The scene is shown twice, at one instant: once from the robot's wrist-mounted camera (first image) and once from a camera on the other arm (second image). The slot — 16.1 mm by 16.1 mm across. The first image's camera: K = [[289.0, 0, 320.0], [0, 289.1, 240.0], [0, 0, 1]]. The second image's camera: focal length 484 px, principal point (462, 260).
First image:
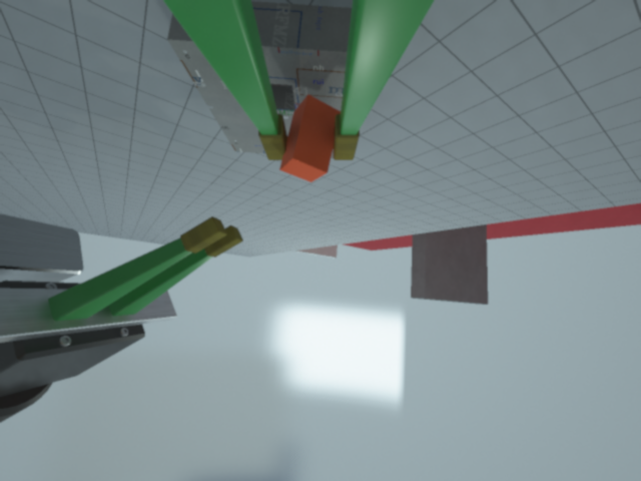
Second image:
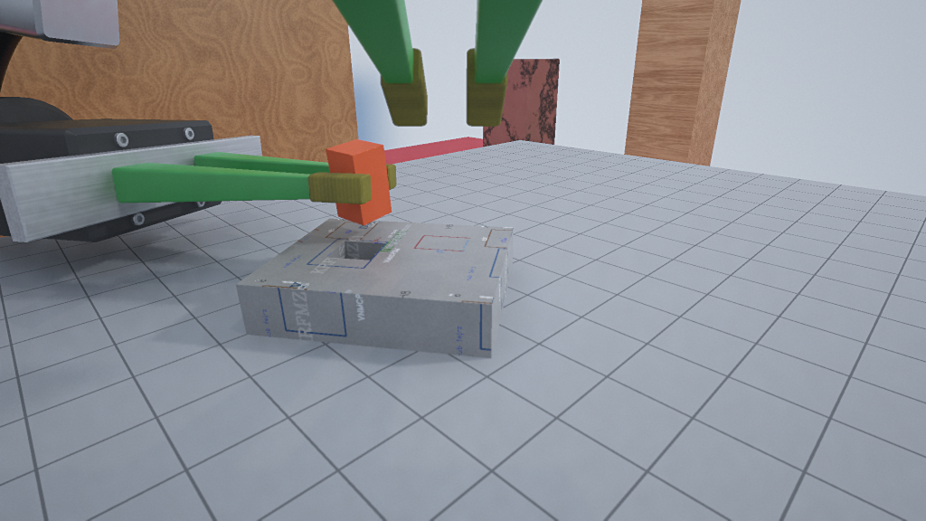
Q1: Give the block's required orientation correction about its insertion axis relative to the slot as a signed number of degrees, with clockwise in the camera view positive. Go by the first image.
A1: -28°
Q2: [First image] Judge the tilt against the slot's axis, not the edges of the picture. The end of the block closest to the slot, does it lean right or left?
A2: It leans right.
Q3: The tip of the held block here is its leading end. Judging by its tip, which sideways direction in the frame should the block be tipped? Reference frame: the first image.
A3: Left
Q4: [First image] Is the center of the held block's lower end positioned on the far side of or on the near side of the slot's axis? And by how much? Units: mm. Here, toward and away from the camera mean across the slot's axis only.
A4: near side, 6 mm
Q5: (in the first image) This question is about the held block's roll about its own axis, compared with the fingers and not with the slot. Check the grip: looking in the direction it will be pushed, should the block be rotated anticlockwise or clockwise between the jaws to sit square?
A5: It should be rotated anticlockwise between the jaws.
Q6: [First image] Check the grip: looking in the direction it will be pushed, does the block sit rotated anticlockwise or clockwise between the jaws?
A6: It sits rotated clockwise between the jaws.
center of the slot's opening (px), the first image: (275, 97)
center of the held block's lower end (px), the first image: (316, 111)
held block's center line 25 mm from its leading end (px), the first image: (303, 167)
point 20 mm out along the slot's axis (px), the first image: (270, 140)
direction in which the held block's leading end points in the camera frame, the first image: [0.20, -0.96, 0.18]
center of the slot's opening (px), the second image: (356, 250)
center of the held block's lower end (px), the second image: (365, 214)
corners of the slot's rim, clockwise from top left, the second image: (325, 257), (344, 241), (385, 243), (370, 260)
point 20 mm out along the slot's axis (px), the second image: (351, 195)
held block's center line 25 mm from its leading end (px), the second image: (355, 151)
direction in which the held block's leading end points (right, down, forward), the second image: [0.04, 0.87, 0.49]
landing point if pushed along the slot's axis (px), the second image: (366, 232)
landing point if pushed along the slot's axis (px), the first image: (318, 95)
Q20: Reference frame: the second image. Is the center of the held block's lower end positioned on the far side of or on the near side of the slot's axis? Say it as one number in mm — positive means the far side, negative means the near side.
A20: 18
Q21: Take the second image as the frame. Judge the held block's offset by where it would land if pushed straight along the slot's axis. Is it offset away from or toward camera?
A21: Away
